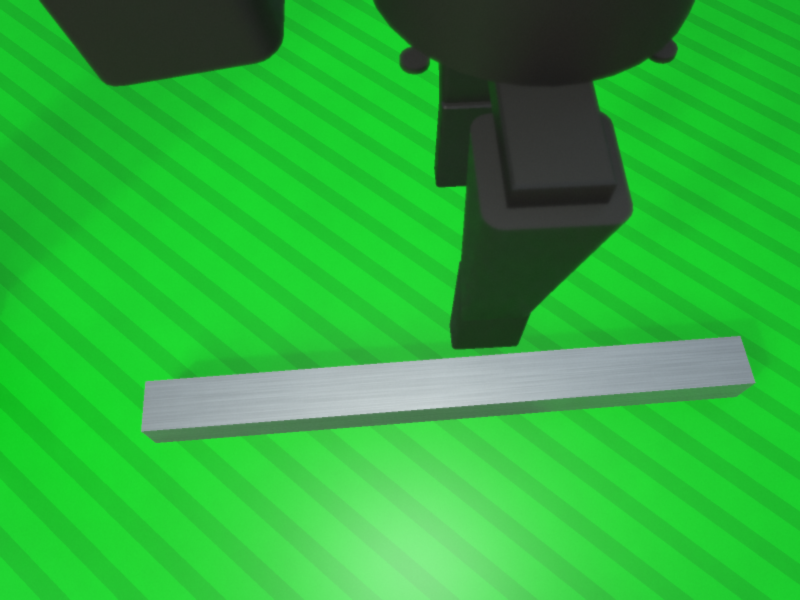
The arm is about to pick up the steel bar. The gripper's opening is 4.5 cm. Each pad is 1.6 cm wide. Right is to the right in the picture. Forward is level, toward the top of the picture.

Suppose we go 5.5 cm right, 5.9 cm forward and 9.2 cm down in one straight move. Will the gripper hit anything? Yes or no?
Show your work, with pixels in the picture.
Path of the gripper's tip: (473, 250) to (570, 239)
Height above the table: 10.0 cm to 0.8 cm
Nothing is in the way.
Answer: No
